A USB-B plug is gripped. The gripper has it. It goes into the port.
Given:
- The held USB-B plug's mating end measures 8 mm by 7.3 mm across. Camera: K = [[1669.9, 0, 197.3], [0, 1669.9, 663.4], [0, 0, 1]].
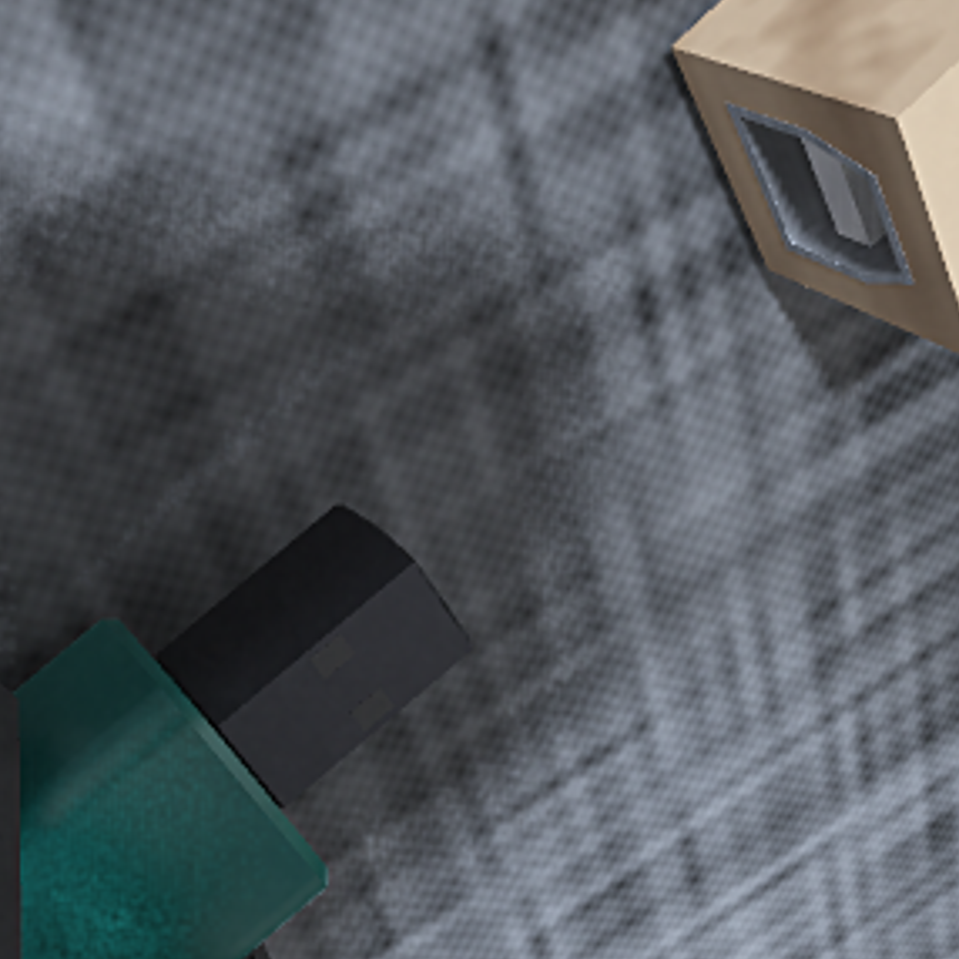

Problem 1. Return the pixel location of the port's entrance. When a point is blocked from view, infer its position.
[823, 203]
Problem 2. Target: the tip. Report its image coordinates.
[413, 580]
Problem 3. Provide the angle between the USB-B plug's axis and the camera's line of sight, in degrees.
81 degrees
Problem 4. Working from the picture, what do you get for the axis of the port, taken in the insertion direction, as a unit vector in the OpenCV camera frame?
[0.73, -0.68, -0.02]
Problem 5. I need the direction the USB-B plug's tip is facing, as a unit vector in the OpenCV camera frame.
[0.77, -0.64, 0.03]
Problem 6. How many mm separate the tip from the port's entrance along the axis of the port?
26.5 mm
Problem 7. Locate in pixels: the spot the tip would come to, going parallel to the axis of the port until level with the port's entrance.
[823, 202]
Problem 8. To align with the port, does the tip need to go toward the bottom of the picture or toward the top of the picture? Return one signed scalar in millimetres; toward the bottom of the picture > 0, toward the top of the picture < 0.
+0.1
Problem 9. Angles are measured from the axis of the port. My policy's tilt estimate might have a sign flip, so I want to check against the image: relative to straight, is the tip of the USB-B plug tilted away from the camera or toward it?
The tip is tilted away from the camera.
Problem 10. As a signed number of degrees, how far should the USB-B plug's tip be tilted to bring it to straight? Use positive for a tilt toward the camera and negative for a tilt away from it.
+3°
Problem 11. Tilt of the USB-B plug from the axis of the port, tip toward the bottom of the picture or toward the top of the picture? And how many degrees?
Down, 3 degrees
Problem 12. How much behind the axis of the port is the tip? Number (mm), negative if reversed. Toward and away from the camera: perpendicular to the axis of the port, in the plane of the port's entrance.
0.0
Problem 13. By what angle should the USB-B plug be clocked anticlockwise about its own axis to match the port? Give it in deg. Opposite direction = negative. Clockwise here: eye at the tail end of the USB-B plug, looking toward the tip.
-13
